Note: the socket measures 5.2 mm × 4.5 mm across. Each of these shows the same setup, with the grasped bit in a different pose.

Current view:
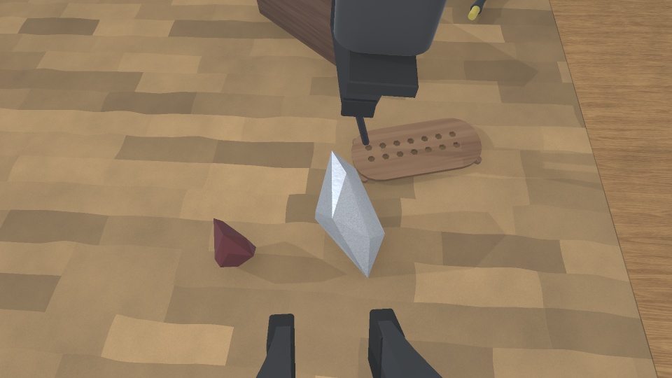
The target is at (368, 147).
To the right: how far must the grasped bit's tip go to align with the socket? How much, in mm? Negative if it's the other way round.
2.0
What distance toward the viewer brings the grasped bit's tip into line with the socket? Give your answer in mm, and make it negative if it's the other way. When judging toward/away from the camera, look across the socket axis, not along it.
-1.1
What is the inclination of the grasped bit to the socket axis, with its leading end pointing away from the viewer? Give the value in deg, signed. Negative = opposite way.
-4
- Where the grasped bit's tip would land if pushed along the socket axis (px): (365, 148)

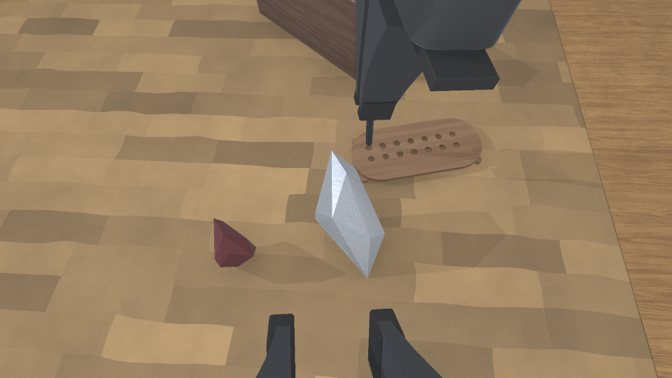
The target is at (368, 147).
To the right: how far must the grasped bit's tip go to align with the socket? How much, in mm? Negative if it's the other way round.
0.0
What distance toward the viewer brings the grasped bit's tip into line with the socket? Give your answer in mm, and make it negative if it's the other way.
0.0
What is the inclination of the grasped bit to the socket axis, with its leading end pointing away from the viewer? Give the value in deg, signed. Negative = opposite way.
0
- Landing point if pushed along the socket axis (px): (368, 147)

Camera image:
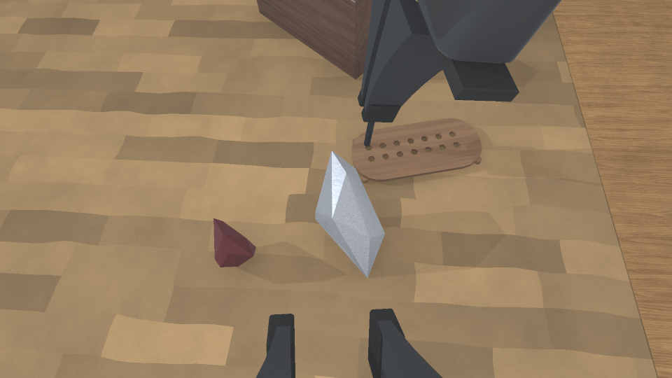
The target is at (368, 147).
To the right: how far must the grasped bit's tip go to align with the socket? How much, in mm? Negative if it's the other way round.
1.4
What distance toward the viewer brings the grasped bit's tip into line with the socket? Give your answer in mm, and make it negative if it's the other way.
2.0
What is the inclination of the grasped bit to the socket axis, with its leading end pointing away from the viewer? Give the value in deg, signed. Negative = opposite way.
0
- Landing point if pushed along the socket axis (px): (366, 145)

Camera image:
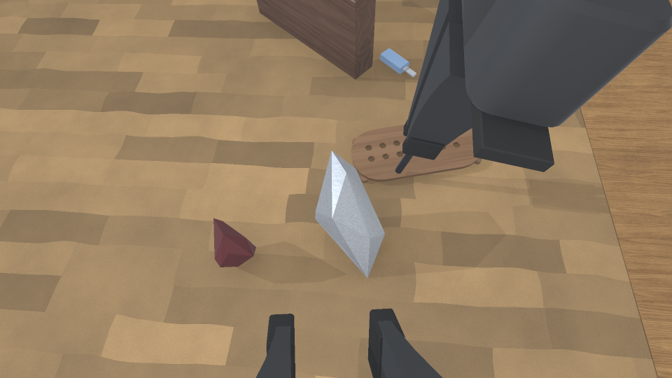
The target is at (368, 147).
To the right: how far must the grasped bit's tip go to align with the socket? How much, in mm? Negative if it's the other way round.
-21.8
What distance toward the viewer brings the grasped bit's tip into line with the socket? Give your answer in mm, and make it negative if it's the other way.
-18.6
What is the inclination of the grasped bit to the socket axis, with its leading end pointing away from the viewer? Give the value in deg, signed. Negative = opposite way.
2
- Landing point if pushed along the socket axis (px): (397, 173)

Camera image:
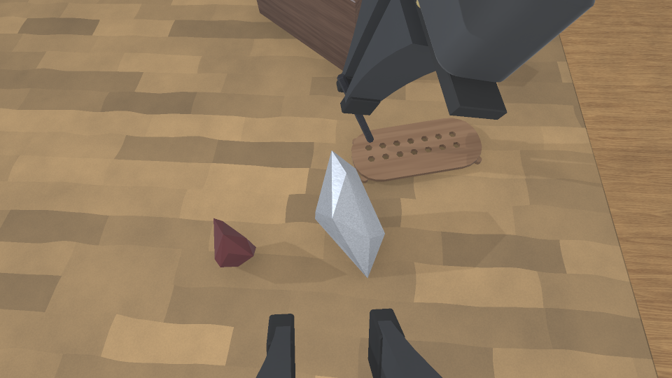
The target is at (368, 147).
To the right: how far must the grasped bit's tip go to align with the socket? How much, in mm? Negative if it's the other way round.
-1.2
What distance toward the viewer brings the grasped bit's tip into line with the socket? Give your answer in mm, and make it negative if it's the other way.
0.6
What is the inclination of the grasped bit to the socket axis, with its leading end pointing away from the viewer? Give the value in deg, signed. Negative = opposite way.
-6
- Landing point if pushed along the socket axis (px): (370, 147)

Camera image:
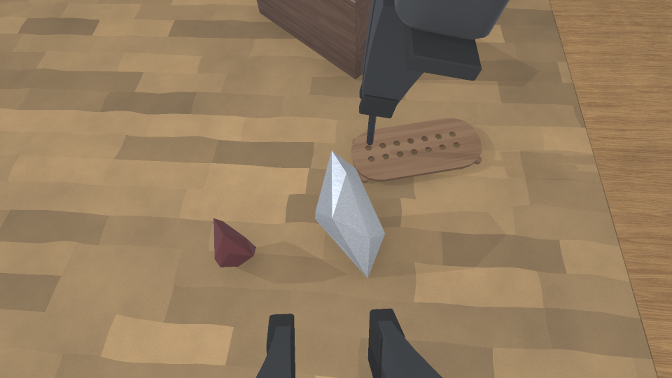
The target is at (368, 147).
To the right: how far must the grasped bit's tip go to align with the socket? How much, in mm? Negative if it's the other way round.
-0.5
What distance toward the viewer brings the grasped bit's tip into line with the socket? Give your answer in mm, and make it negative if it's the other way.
-2.0
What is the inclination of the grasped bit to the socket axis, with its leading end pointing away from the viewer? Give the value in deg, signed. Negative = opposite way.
-3
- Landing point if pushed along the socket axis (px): (369, 150)

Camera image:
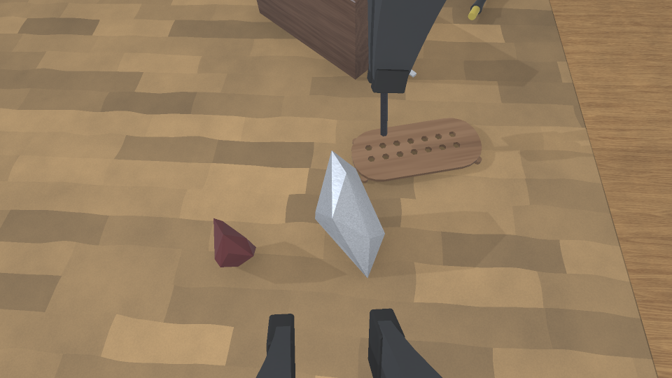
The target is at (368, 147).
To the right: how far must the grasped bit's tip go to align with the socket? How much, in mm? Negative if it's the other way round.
-9.8
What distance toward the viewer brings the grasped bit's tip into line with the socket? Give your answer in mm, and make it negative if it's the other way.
3.1
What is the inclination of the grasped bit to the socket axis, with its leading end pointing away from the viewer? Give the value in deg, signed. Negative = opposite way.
-17
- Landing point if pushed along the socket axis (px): (382, 145)

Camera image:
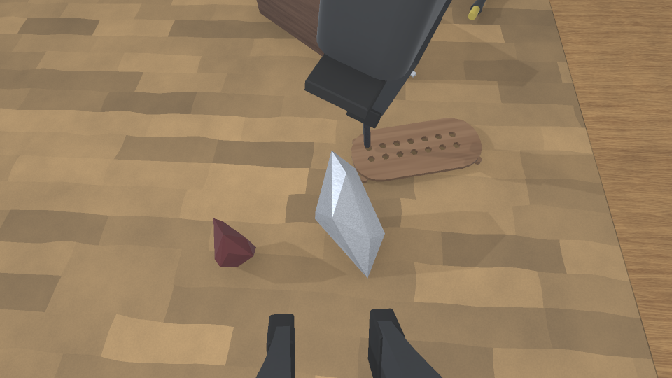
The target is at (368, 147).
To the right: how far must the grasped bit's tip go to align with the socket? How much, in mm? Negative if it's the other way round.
1.1
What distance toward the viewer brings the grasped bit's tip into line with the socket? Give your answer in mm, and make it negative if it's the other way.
-0.8
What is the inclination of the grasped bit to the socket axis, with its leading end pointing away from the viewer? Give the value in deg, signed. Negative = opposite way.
-1
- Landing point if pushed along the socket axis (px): (367, 148)
